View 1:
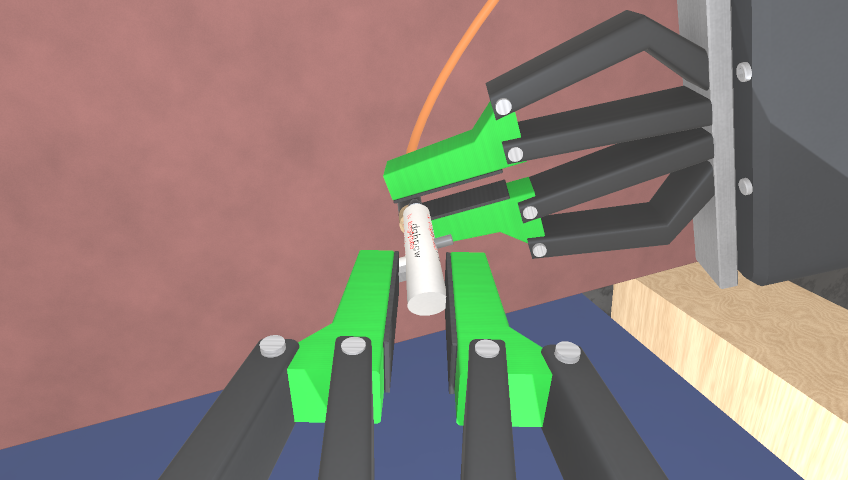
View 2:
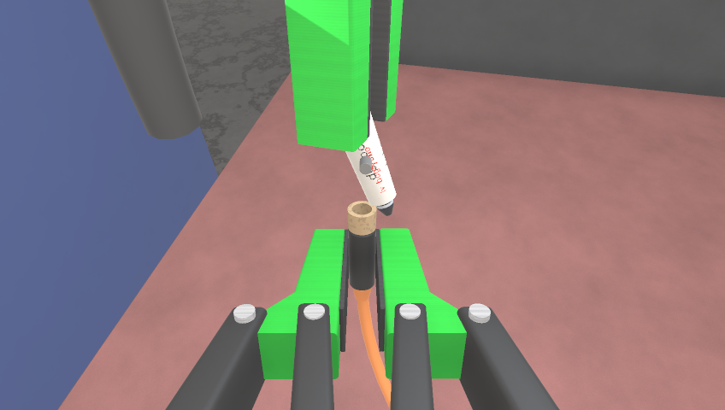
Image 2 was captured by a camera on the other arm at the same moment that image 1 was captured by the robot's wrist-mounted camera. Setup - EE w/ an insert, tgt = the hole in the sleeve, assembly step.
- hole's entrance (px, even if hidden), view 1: (412, 224)
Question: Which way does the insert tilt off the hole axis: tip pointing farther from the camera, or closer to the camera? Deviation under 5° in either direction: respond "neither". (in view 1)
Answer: closer
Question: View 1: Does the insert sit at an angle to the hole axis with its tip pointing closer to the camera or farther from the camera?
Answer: closer
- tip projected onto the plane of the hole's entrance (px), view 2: (388, 215)
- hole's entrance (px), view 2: (361, 208)
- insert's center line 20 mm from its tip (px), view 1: (421, 251)
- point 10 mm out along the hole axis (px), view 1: (415, 239)
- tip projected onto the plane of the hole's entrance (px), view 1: (414, 200)
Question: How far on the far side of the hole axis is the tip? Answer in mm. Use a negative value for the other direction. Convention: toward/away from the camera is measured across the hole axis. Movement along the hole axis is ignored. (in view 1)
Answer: -7.8
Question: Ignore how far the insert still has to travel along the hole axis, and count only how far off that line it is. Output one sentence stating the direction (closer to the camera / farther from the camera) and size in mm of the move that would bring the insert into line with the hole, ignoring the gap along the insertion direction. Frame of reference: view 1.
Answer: Move it 7.8 mm farther from the camera.
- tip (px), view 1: (414, 201)
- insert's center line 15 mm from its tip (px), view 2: (370, 167)
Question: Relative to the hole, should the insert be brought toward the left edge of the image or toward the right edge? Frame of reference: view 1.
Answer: It should be brought toward the left edge.
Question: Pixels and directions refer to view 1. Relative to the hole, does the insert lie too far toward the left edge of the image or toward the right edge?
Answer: It lies too far toward the right edge.
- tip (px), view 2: (388, 213)
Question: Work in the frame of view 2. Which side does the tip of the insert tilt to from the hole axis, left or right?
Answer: right
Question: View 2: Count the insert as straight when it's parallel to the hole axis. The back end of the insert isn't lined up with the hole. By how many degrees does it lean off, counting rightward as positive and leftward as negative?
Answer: -20°
